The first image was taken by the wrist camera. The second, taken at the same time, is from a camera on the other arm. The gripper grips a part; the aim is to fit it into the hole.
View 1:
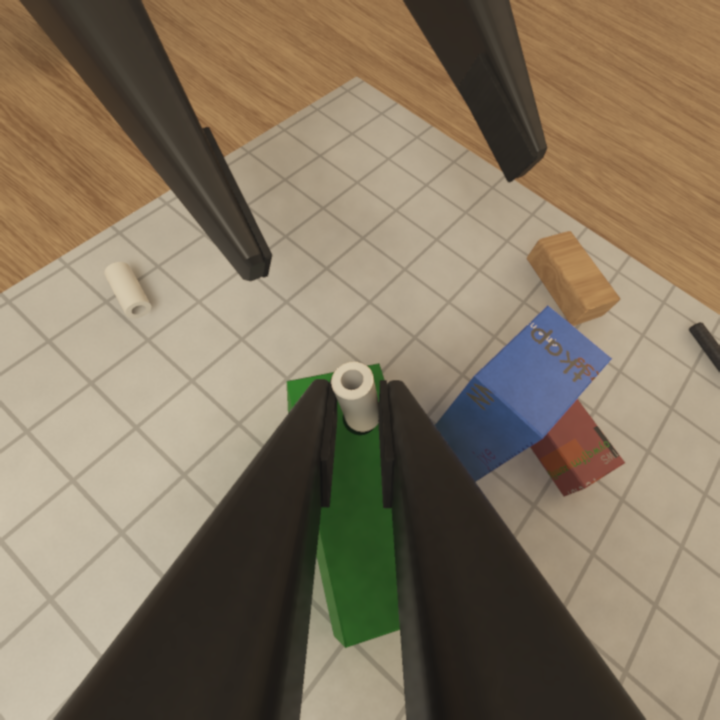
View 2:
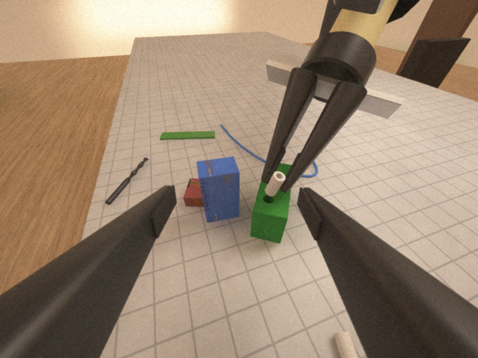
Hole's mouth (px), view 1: (359, 418)
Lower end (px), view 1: (363, 414)
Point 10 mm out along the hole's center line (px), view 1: (363, 407)
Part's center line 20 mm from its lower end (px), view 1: (353, 385)
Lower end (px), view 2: (270, 191)
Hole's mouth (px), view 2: (268, 199)
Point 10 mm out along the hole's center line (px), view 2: (269, 191)
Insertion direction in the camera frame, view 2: [0.00, 0.72, 0.69]
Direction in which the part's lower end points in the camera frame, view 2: [-0.20, 0.60, 0.78]
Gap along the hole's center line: 9 mm
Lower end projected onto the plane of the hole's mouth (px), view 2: (269, 197)
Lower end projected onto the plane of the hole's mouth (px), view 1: (359, 424)
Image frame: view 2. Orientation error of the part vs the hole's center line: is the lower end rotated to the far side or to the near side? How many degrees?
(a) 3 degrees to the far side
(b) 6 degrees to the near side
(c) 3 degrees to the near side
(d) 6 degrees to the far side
d
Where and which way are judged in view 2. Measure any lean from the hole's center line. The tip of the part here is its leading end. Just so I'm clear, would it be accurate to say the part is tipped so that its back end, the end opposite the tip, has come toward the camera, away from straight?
Yes
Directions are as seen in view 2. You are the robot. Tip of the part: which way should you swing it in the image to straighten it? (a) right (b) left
a
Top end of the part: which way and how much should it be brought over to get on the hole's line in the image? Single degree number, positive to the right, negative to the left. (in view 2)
-13°
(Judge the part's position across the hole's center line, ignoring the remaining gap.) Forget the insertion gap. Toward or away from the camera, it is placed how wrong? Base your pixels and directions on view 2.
Too far away from the camera
